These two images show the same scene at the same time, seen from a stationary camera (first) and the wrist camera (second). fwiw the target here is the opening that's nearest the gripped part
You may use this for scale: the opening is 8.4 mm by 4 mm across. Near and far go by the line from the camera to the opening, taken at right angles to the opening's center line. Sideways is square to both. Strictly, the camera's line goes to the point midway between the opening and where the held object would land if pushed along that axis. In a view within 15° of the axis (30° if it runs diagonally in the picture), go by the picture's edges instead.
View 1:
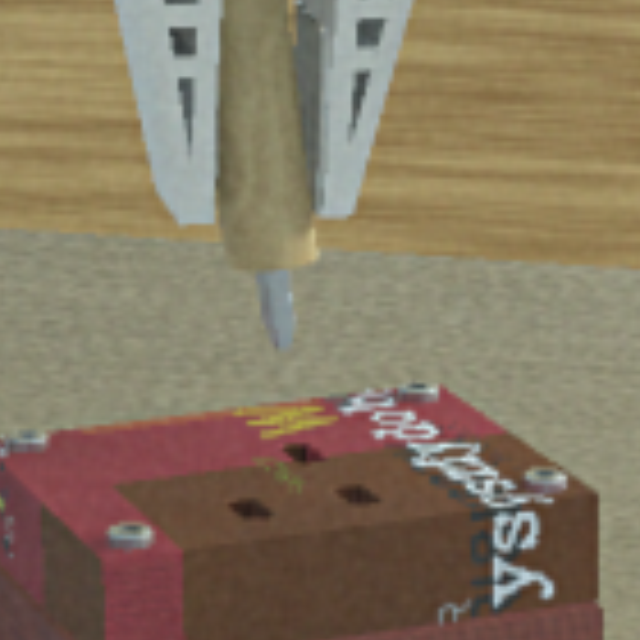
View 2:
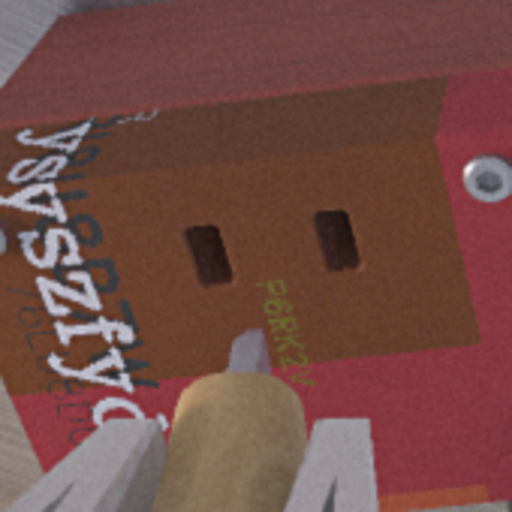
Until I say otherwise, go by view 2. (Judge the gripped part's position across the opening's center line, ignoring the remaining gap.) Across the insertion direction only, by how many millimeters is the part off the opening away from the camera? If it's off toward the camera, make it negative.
-1.7 mm

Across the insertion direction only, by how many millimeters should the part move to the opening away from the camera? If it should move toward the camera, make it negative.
+1.7 mm

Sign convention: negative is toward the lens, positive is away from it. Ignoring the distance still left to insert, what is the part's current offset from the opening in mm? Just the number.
-1.7

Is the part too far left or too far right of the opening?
left

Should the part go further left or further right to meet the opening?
right

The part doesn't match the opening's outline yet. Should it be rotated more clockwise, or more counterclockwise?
It should be rotated more counterclockwise.

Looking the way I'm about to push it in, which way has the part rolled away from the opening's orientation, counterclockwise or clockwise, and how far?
Clockwise, 7°.

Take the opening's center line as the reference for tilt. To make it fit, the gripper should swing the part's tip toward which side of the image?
Right

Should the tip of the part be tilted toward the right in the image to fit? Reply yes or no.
yes

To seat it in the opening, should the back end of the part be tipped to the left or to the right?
left
